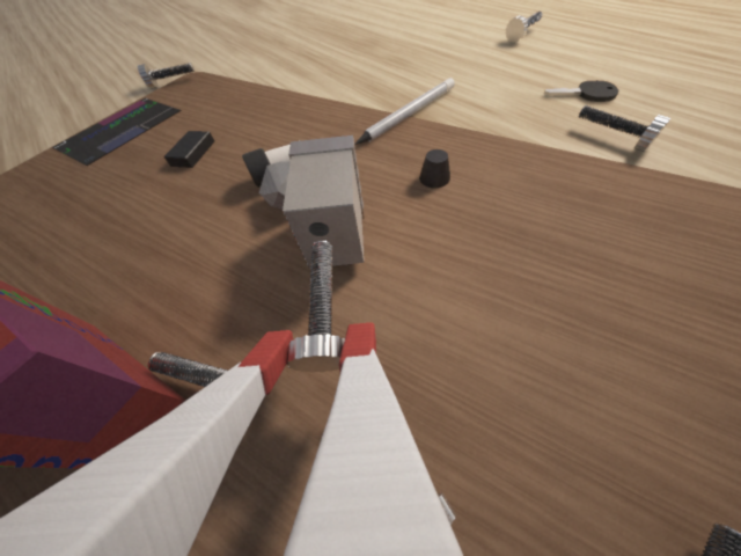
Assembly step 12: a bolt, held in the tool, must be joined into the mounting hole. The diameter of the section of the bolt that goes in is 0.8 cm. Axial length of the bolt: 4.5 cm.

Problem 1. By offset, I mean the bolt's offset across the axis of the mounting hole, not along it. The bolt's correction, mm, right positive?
-1.6 mm

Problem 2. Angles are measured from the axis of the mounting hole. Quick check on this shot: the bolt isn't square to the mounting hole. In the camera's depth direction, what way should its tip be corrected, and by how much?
Away from the camera, 3°

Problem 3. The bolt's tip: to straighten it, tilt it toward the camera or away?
Away, by 3°.

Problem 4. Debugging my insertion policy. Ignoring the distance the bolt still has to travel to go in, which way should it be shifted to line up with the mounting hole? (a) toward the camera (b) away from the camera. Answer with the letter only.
b

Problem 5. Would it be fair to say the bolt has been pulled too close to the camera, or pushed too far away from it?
pulled
